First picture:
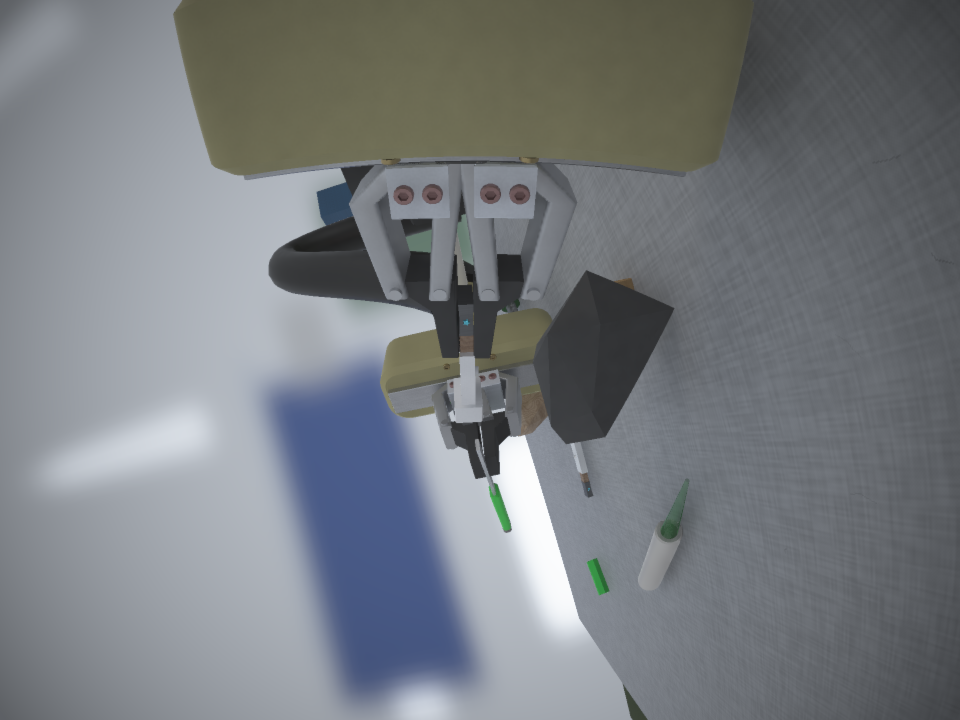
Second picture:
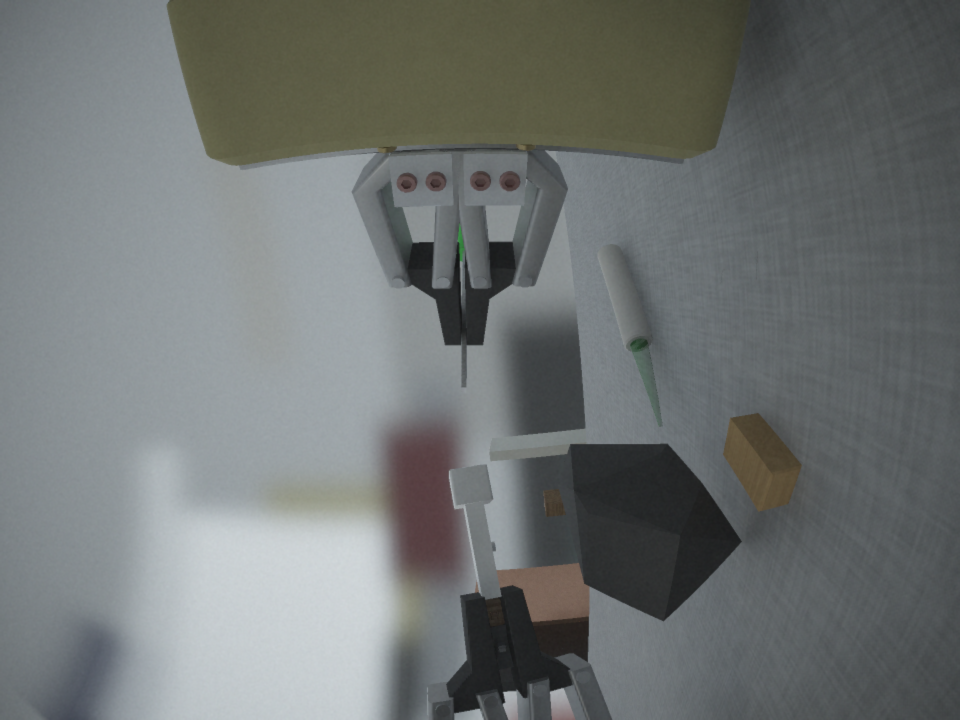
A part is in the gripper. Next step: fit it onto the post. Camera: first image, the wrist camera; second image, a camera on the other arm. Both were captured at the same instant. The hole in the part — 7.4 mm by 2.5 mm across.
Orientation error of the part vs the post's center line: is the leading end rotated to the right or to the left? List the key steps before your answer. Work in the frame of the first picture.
Leading end at (468, 407)
50 mm back along its center line: (466, 334)
If it were straight, that would be at (444, 336)
The difference has a component of 21.6 px to the right
At about 2.55 px/mm, that's 21.6 / 2.55 = 8.5 mm
Its back end leans asin(8.5 / 50) = 10° that way, so its leading end points to the left
=> Left

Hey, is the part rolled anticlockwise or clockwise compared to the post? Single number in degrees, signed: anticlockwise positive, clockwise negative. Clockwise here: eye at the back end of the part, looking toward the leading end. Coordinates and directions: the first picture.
-4

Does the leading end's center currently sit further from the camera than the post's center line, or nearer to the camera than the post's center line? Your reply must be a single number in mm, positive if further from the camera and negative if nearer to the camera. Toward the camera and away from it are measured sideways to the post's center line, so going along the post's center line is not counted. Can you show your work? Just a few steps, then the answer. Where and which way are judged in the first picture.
The first picture: leading end at (468, 407), post at (477, 444)
The second picture: leading end at (466, 470), post at (463, 390)
Let g be the gap along the axis, d the offset away from the first picture's camera, and s the offset to the right in the first picture
s ≈ 1.8 mm
In the first picture it looks 18.3 mm out along the axis: 0.51 g + 0.86 d - 0.01 s = 18.3
In the second picture it looks 28.1 mm out along the axis: 0.94 g - 0.33 d - 0.06 s = 28.1
Solving: g = 31.0 mm, d = 2.9 mm
=> 2.9
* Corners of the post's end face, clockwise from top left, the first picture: (474, 439), (478, 438), (480, 449), (476, 450)
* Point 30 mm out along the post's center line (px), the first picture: (466, 414)
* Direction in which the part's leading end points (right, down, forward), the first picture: [0.00, 0.65, 0.76]
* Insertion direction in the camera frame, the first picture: [0.17, 0.63, 0.75]
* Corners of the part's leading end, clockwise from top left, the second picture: (448, 469), (486, 463), (482, 471), (448, 477)
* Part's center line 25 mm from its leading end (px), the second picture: (479, 540)
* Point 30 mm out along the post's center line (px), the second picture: (463, 469)
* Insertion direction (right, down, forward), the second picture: [0.00, -0.92, 0.40]
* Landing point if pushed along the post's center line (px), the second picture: (467, 387)
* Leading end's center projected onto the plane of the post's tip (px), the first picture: (479, 439)
